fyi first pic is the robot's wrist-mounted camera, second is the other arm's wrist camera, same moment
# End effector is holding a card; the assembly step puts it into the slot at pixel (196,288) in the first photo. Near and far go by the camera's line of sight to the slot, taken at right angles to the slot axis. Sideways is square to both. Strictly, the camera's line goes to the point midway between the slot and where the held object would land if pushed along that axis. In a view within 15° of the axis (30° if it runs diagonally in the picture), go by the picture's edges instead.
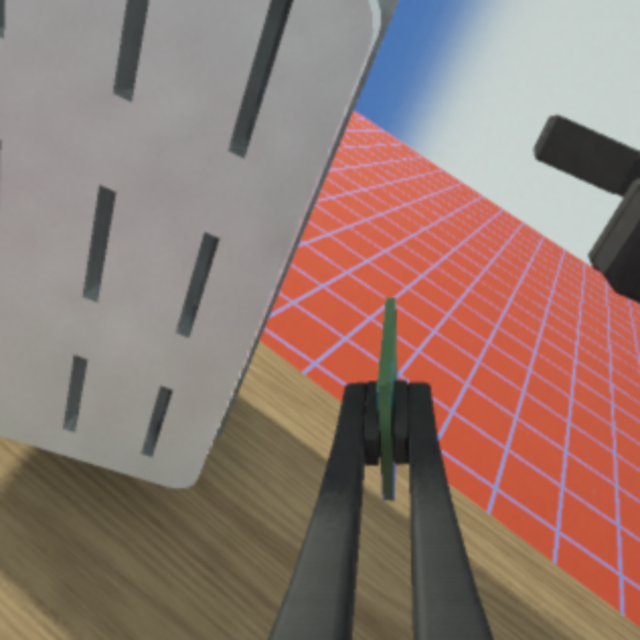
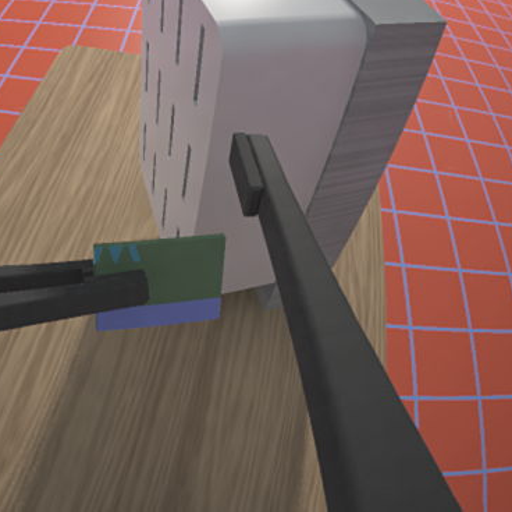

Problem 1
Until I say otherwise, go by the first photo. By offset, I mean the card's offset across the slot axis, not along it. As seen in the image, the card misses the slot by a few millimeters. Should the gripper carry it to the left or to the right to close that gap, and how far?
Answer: To the left, 41 mm
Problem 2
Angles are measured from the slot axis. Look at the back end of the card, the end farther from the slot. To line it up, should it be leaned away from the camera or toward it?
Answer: Away
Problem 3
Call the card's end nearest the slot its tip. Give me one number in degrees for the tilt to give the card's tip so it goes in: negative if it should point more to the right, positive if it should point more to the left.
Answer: +3°
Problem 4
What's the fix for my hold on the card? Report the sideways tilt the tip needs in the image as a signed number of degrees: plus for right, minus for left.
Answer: -3°
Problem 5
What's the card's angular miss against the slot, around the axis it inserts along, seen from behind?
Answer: 28 degrees counterclockwise
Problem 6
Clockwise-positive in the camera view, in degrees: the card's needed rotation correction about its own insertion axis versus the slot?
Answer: 28°
